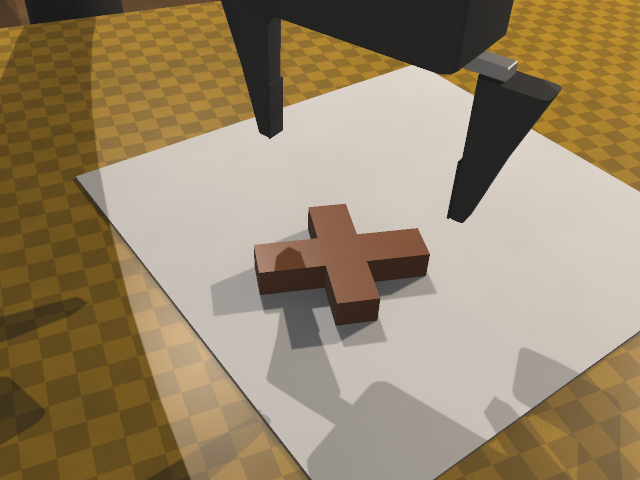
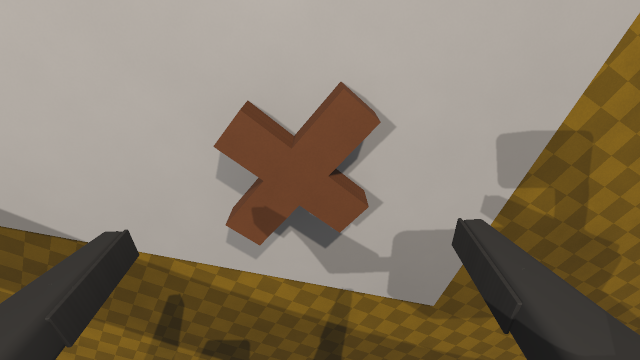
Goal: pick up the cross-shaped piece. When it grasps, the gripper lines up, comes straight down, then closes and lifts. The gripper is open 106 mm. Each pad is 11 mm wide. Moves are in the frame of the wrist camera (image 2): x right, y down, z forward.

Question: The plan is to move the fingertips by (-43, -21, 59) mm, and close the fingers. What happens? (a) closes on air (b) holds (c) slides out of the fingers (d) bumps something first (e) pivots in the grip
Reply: d
